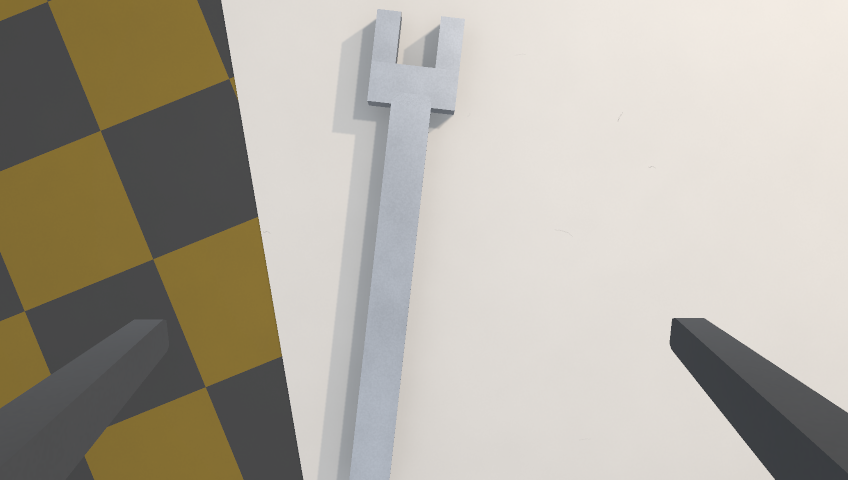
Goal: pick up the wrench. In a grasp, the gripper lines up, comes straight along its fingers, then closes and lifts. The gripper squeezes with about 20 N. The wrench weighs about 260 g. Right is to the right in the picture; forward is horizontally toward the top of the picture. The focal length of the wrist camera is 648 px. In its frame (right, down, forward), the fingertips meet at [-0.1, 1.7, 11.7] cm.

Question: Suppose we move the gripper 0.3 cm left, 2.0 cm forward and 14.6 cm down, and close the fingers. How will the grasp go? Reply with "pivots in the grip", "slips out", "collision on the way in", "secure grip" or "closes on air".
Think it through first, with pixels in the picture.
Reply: Open fingertips: [299, 229] and [524, 228]
Their height above the table: 0.7 cm
Way in: clear.
The fingers overlap it by 0.4 cm from their tips.
Width at the pads: 1.6 cm
Once gripped, the pads press on it about 5° from head-on.
Weight: about 260 g
Center of mass: [397, 230]
The pads can hold that.
Answer: secure grip

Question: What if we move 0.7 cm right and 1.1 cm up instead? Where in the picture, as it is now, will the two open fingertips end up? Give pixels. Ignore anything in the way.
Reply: [186, 343] and [742, 341]
